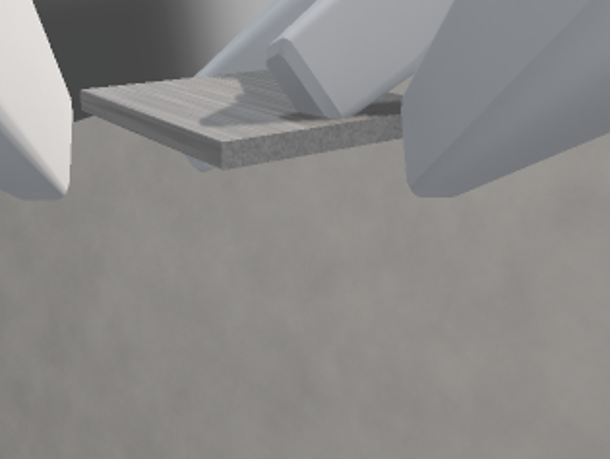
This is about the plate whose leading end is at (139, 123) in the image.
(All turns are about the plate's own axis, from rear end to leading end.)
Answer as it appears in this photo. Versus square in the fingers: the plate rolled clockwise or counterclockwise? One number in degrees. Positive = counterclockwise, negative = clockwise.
-22
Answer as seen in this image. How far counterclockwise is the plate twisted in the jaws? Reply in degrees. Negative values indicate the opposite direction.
-22
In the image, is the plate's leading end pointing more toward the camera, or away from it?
toward
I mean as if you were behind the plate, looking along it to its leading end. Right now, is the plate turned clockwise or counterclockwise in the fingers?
counterclockwise
